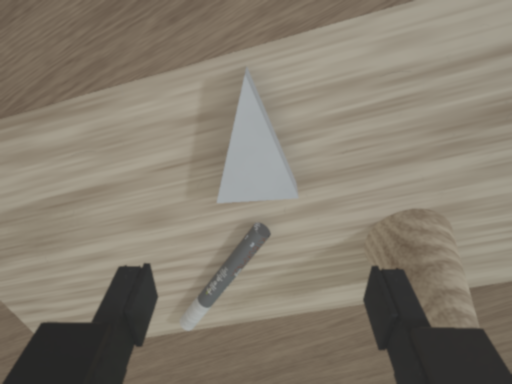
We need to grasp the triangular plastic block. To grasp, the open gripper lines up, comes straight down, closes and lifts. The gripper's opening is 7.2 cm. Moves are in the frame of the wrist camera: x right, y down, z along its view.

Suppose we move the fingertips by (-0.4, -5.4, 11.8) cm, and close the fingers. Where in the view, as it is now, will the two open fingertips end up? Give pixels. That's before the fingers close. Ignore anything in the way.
(200, 158) and (304, 158)

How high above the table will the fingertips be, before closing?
0.7 cm

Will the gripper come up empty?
No.

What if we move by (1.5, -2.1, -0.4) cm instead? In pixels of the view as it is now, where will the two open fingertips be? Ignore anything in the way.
(197, 220) and (417, 222)

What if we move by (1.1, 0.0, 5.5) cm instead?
(208, 251) and (351, 252)

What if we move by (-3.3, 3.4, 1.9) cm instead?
(86, 353) and (267, 356)
